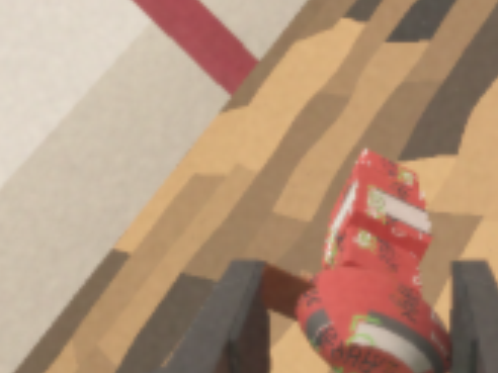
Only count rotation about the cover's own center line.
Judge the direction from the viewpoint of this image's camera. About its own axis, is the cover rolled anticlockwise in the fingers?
No

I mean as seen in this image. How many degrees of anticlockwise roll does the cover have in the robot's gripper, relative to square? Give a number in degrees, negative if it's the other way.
-26

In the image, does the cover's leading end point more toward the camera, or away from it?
Away

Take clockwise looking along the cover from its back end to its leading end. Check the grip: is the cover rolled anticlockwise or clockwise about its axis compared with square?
Clockwise

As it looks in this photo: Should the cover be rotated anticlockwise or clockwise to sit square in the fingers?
Anticlockwise
